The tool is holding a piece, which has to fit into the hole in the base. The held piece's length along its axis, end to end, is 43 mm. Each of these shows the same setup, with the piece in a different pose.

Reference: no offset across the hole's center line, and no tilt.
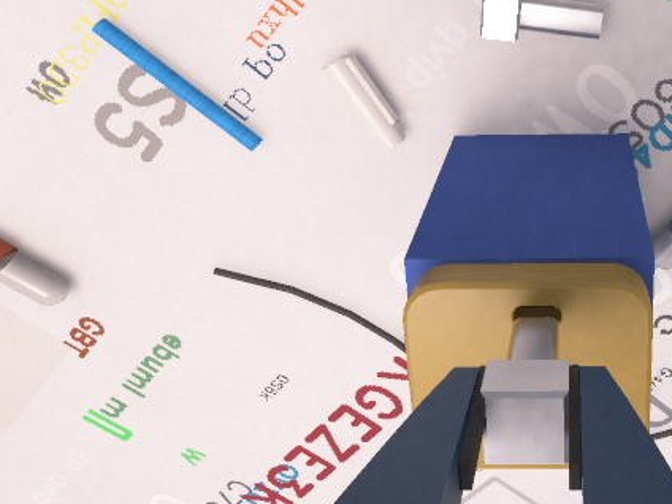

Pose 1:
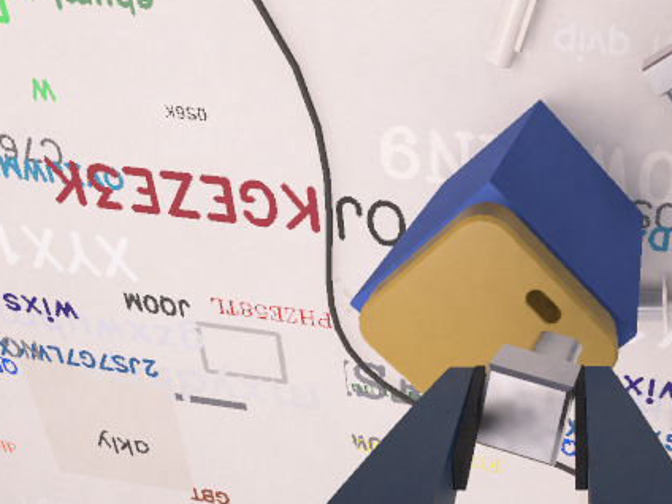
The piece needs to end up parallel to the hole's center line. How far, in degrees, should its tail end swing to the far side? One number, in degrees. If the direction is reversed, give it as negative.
+10
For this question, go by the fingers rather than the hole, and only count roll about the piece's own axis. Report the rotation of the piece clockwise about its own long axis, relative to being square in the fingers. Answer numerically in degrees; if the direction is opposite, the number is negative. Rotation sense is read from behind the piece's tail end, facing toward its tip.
+13

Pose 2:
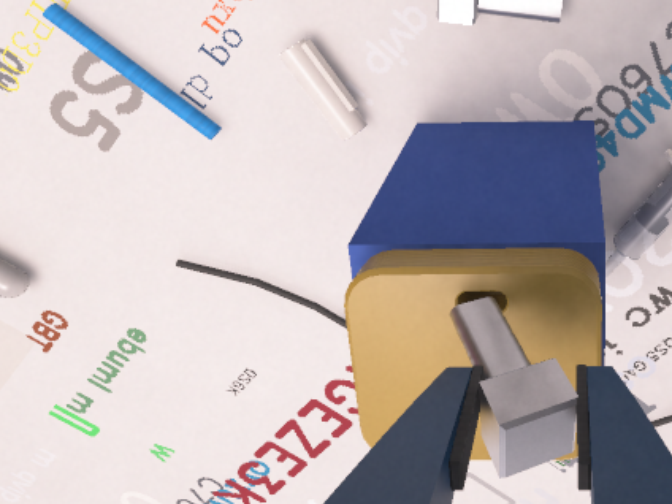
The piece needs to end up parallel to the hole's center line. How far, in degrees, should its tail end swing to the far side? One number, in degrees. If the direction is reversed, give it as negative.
-8
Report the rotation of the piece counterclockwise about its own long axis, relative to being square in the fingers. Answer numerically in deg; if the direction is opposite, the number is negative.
-4

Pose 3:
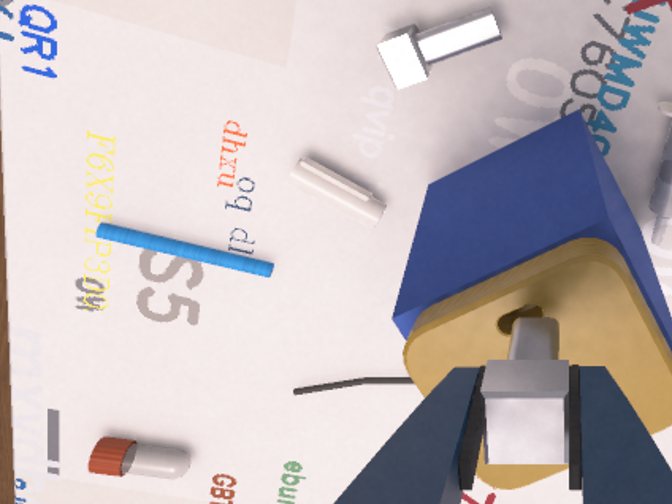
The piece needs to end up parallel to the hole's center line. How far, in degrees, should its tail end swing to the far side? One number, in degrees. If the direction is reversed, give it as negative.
0
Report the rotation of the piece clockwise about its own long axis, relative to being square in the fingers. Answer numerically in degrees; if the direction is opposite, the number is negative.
0

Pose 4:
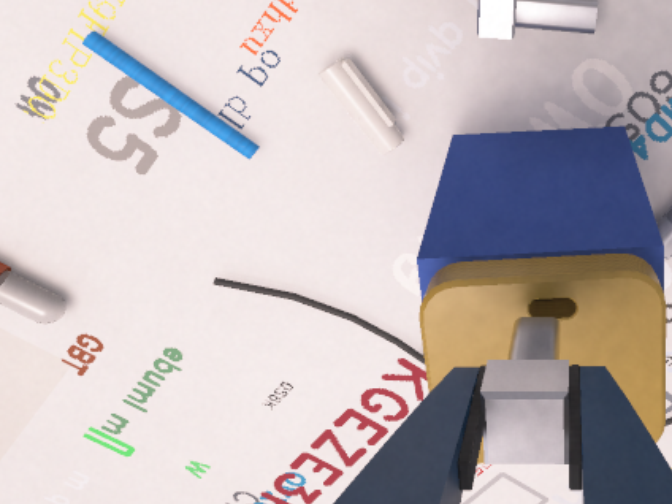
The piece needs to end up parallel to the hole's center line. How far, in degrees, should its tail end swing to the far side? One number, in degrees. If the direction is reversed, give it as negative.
0
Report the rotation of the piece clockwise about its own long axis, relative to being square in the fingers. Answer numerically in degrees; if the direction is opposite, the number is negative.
0

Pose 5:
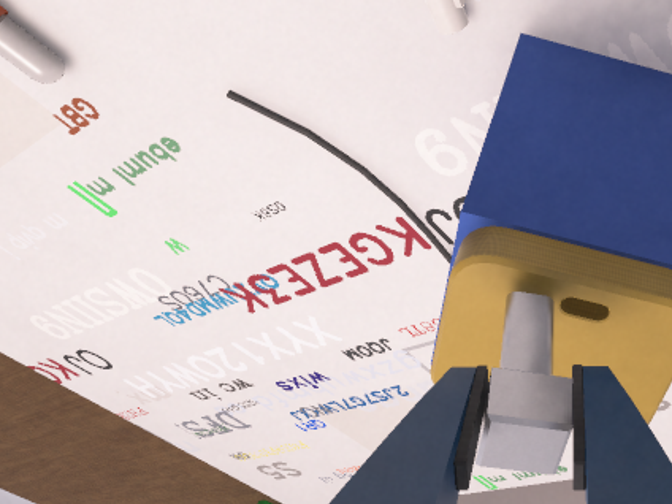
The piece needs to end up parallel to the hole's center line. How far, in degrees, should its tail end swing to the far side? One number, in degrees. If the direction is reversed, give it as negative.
0
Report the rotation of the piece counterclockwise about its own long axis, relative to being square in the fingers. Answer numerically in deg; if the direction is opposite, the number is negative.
-13

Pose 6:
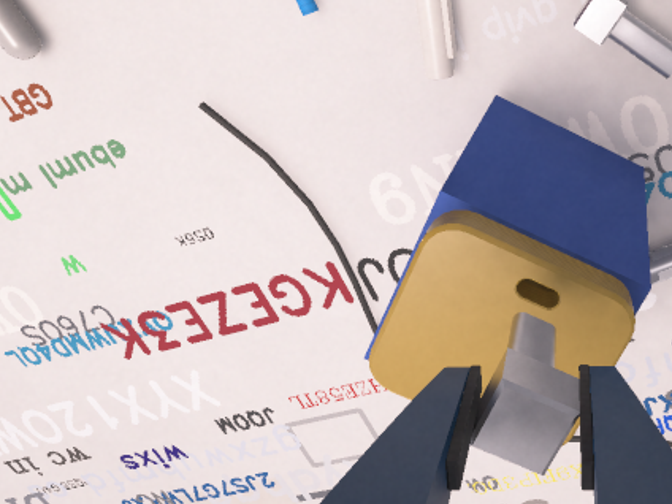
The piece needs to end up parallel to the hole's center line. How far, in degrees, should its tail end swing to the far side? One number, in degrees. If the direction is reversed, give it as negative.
0
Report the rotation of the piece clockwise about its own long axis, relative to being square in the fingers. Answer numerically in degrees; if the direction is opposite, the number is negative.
+27

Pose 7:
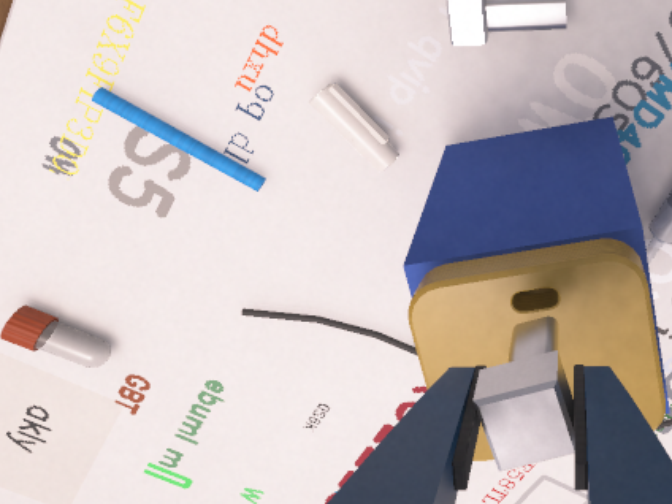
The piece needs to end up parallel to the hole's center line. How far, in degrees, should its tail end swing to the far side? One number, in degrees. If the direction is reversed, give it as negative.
+1
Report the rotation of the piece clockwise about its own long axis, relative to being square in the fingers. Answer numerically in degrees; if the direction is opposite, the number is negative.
-15
